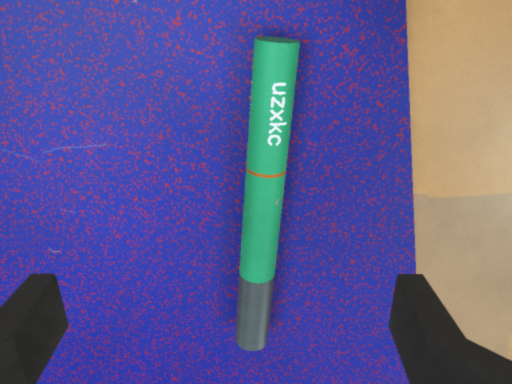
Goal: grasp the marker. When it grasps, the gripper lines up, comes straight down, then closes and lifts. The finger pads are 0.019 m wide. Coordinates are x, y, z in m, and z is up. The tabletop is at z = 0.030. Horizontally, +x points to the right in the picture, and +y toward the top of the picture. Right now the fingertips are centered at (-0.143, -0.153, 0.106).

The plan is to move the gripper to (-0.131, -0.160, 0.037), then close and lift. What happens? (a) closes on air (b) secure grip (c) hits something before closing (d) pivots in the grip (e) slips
b

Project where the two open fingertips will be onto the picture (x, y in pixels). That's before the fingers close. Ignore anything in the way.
(160, 208) and (374, 207)

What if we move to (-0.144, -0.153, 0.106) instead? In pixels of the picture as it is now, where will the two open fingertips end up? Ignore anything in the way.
(60, 303) and (389, 304)

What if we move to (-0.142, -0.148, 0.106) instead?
(61, 286) and (397, 287)

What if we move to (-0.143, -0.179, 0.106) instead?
(79, 370) and (380, 372)

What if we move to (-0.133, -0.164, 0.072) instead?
(136, 263) and (391, 264)

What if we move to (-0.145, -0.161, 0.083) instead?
(91, 275) and (365, 275)
